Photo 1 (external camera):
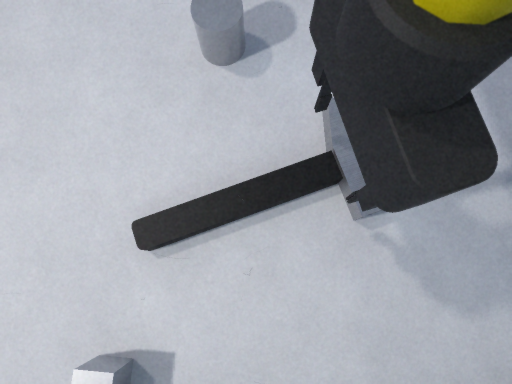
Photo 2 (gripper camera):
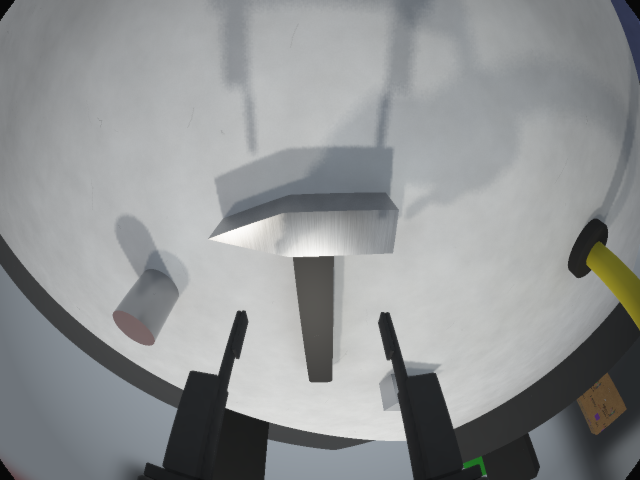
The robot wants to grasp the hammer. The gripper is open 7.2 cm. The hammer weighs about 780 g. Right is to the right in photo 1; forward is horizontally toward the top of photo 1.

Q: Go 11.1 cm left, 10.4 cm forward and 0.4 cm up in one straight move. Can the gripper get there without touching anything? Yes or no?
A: Yes
